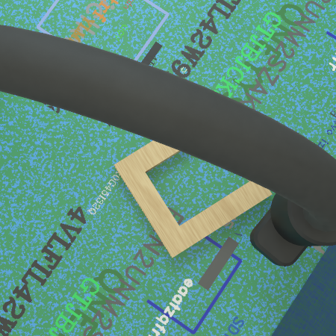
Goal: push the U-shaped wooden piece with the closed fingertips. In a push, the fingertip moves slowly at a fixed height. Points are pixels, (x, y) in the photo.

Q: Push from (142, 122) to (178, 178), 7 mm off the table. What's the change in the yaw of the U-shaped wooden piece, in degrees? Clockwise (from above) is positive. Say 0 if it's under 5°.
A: 0
